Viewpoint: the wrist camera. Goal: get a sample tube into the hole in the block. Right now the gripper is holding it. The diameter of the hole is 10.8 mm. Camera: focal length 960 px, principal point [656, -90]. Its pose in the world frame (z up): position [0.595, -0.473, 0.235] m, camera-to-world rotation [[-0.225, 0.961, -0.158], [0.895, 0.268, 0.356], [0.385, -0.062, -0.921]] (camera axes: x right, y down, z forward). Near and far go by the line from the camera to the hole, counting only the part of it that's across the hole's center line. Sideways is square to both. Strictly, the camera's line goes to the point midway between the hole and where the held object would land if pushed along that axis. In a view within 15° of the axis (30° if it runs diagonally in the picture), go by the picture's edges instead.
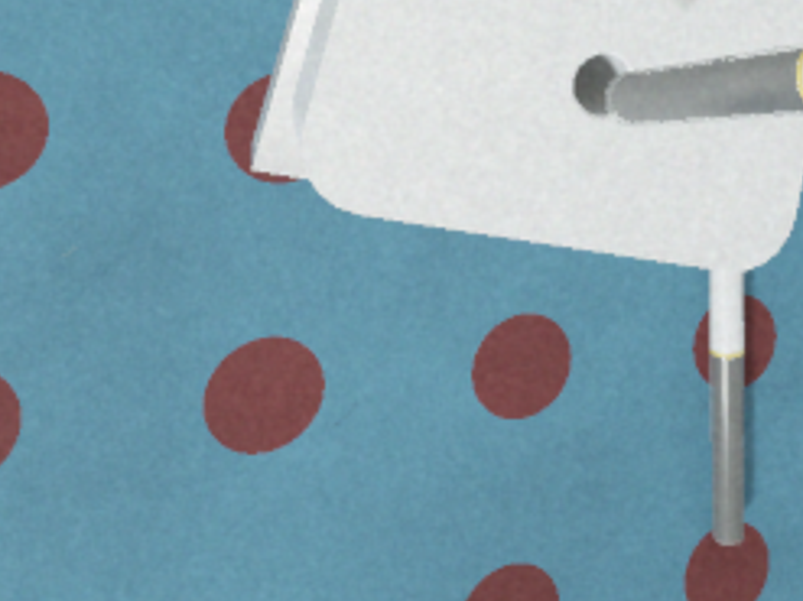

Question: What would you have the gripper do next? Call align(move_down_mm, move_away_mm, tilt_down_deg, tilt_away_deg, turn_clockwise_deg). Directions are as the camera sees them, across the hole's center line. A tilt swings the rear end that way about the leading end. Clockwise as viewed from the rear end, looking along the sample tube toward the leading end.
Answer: align(-1.1, 2.0, 12, -6, 0)
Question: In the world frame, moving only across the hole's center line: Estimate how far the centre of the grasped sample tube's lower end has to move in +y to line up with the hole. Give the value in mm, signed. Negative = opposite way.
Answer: 2.1
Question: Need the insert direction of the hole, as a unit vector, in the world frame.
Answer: [0.00, 0.00, -1.00]
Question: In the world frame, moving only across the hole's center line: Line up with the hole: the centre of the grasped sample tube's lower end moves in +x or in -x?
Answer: -x
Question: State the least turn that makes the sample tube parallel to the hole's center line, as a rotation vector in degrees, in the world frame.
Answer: [7, 12, 0]
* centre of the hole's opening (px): [603, 84]
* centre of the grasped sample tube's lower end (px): [627, 99]
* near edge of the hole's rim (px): [576, 75]
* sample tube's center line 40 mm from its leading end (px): [789, 81]
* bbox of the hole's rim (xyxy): [574, 54, 632, 115]
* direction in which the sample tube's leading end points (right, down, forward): [-0.53, 0.22, 0.82]
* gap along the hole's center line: 17.4 mm
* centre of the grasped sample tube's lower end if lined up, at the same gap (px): [640, 96]
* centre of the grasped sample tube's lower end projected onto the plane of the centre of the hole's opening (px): [591, 87]
